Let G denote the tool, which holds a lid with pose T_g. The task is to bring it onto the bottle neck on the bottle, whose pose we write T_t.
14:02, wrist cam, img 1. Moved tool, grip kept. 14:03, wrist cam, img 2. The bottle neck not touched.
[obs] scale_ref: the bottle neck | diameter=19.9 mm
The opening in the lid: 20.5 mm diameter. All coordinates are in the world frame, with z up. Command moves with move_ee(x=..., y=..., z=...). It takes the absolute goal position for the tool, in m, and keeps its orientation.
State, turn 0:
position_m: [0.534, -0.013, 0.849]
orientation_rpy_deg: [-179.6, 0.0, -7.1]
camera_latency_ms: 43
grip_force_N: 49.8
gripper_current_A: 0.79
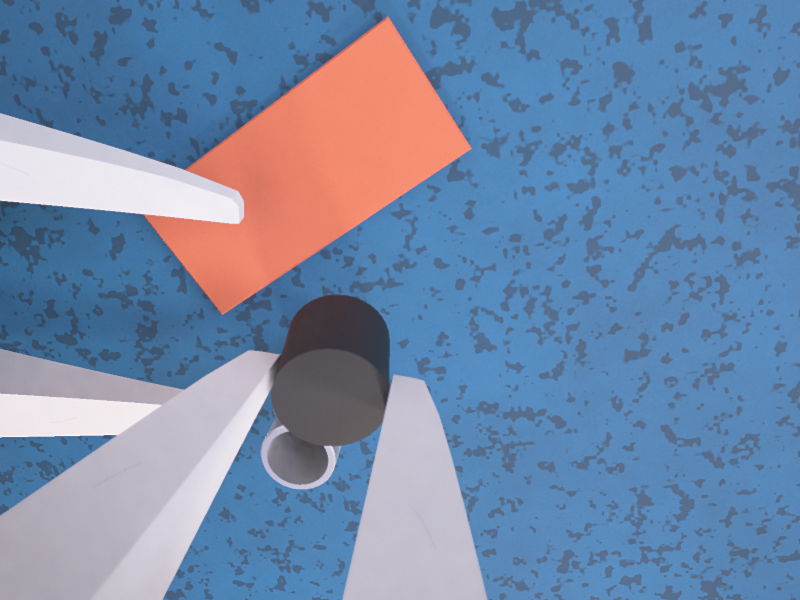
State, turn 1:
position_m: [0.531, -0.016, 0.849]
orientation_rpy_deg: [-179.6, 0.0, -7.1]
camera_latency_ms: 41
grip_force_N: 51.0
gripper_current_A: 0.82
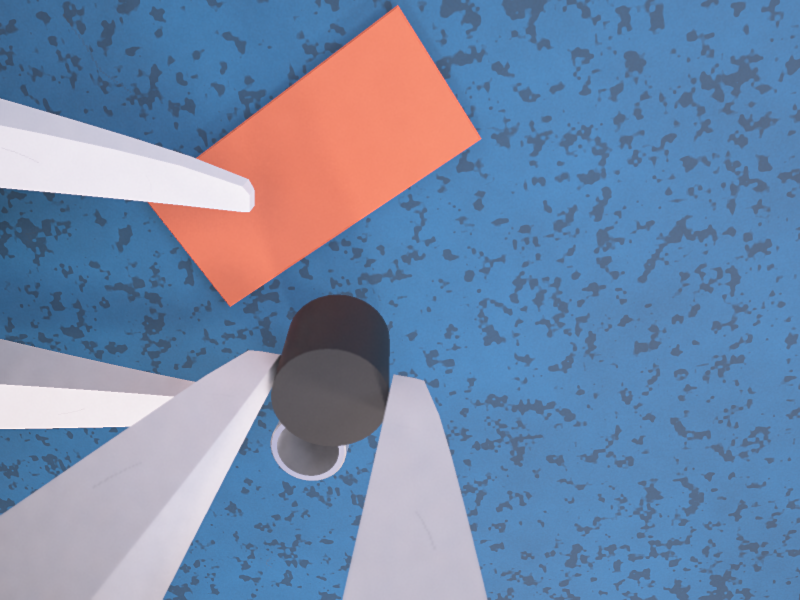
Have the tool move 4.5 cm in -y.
move_ee(x=0.531, y=-0.061, z=0.849)
